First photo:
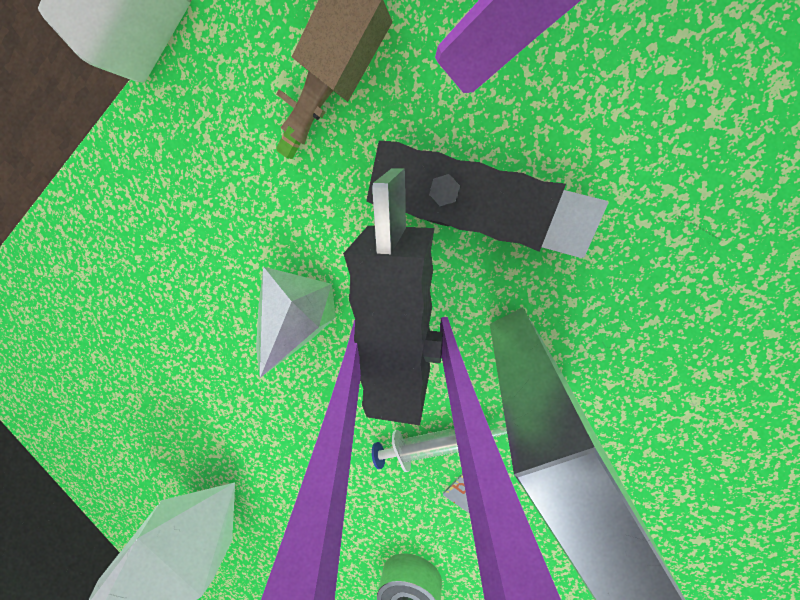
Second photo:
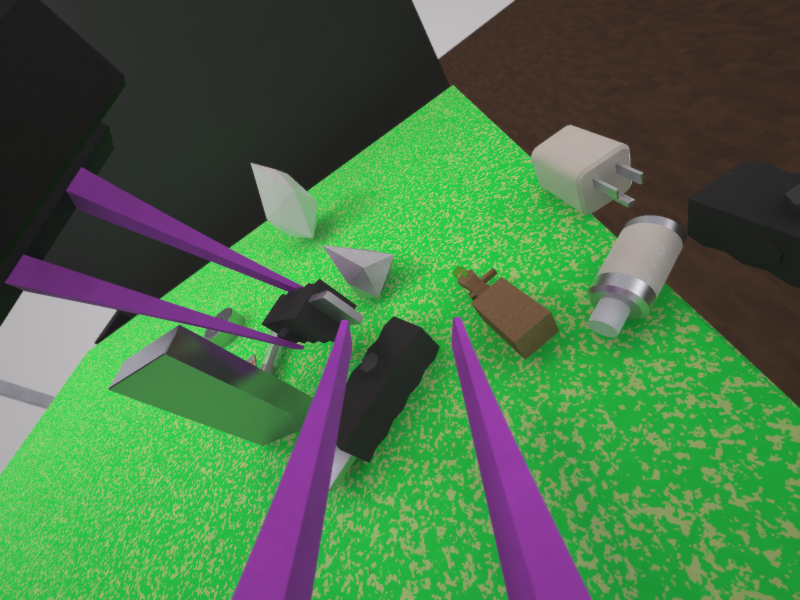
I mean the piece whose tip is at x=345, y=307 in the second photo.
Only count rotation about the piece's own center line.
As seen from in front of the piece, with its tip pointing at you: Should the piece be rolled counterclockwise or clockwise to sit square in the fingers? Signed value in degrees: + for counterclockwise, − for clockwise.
12
